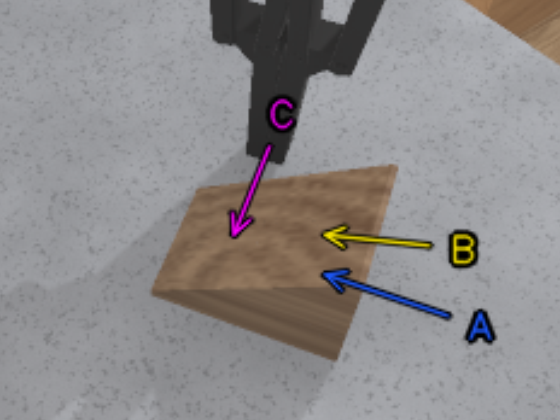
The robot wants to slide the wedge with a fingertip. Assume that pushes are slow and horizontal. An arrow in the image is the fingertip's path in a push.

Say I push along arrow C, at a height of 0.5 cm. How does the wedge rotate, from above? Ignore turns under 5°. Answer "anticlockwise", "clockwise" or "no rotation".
anticlockwise
